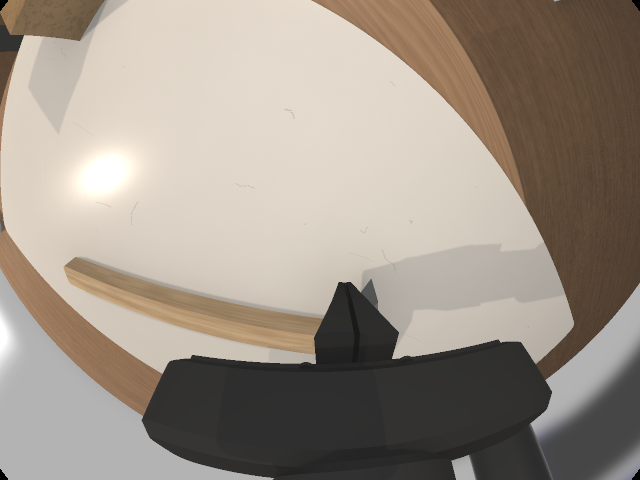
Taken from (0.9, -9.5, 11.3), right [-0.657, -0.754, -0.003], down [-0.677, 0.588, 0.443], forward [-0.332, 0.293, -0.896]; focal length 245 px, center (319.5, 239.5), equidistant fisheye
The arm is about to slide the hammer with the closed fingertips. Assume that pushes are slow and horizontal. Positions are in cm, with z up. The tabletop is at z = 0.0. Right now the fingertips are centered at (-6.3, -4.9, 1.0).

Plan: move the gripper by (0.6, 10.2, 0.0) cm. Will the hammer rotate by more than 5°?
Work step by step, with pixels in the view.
The push goes from (344, 295) to (228, 356).
In the view, it goes mostly left.
The center of mass is at (322, 342).
The push's line passes above the center of mass.
Pushing left, above the center of mass, turns it counterclockwise.
Answer: Yes.
